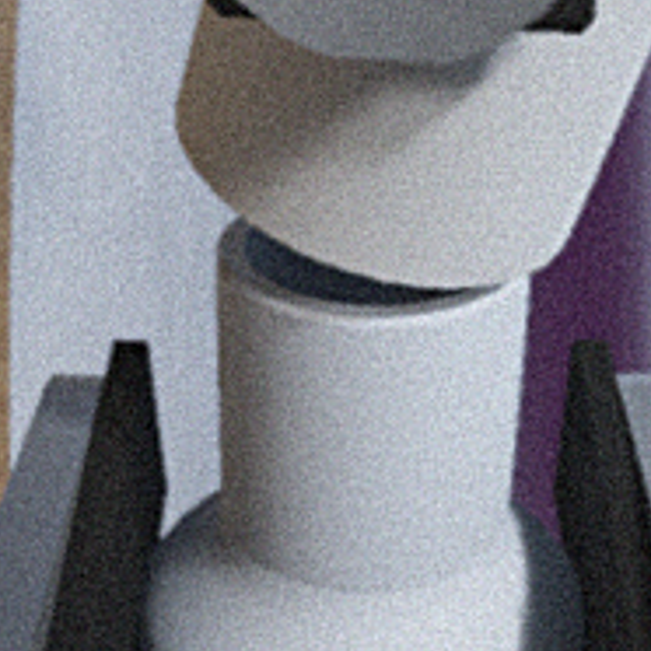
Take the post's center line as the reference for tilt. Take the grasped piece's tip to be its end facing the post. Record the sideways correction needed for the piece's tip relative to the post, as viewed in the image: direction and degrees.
Right, 15.0°
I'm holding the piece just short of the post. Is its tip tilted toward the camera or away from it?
Away from the camera.
